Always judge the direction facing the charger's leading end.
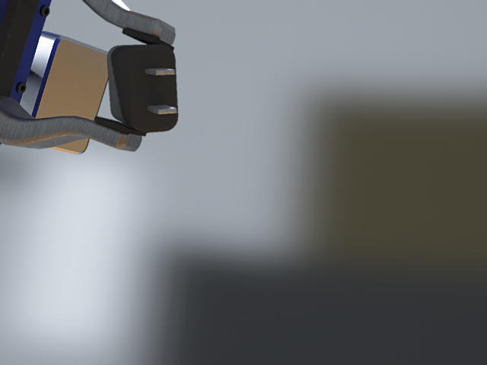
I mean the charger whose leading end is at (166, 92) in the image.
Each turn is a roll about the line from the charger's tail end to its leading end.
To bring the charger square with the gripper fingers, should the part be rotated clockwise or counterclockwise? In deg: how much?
21° clockwise
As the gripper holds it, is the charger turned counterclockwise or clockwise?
counterclockwise
